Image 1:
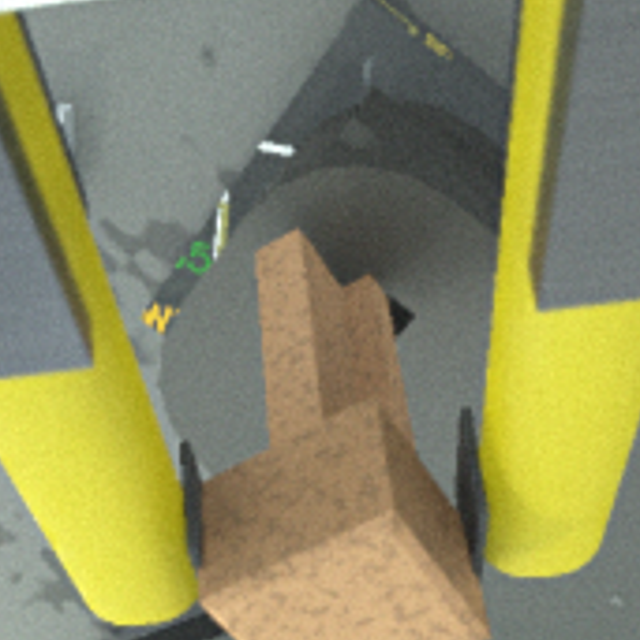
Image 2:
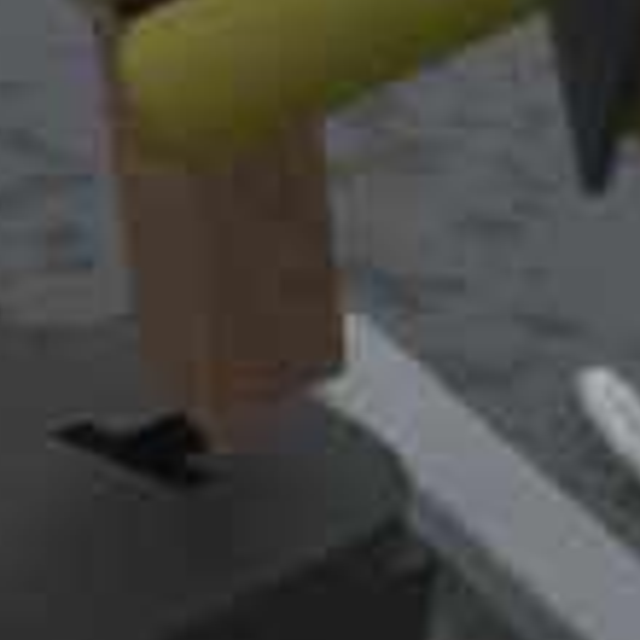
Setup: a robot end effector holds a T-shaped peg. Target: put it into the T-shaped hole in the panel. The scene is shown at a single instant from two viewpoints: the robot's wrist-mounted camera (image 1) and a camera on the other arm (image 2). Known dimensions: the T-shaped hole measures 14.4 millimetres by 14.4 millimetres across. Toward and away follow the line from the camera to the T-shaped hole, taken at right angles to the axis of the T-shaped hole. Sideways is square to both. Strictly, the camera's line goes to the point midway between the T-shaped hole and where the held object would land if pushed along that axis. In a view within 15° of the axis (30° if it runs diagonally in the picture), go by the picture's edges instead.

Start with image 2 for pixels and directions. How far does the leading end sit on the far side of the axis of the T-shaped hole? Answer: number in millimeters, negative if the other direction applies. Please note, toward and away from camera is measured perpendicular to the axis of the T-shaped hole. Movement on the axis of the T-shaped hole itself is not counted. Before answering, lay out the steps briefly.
Image 2: leading end at [257, 385], T-shaped hole at [170, 439]
Image 1: leading end at [307, 282], T-shaped hole at [335, 322]
Let g be the gap along the axis, d the offset away from image 2's camera, and s the offset to the right in image 2
s ≈ 6.6 mm
In image 2 it looks 5.3 mm out along the axis: 0.92 g + 0.4 d - 0.01 s = 5.3
In image 1 it looks -5.0 mm across the axis (right is positive): -0.93 d - 0.36 s = -5.0
Solving: g = 4.6 mm, d = 2.8 mm
Answer: 2.8
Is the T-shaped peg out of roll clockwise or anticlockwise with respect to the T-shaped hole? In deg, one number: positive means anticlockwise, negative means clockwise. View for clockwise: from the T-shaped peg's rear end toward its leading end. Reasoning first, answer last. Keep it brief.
Across its leading end, its midline runs from [184, 415] to [329, 355]
Matched to the T-shaped hole, that would run from [208, 430] to [305, 340]
So it's rolled about 25° clockwise
Answer: -25
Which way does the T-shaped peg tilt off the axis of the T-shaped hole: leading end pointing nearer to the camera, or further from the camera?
further
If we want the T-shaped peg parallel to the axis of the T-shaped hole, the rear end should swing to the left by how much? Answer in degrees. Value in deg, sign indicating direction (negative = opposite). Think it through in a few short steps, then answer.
Leading end at [257, 385]
20 mm back along its center line: [232, 187]
If it were straight, that would be at [283, 158]
The difference has a component of 47.5 px to the left
At about 12.49 px/mm, that's 47.5 / 12.49 = 3.8 mm
Its rear end leans asin(3.8 / 20) = 11° that way, so its leading end points to the right
Answer: -11
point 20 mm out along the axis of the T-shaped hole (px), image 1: [302, 391]
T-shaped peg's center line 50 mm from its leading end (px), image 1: [344, 582]
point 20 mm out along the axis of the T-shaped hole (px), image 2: [194, 214]
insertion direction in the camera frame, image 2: [-0.07, 0.94, 0.33]
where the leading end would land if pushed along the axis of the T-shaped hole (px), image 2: [251, 435]
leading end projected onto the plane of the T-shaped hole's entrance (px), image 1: [315, 269]
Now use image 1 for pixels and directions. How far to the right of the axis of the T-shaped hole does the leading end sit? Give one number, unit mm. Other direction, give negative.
-5.1
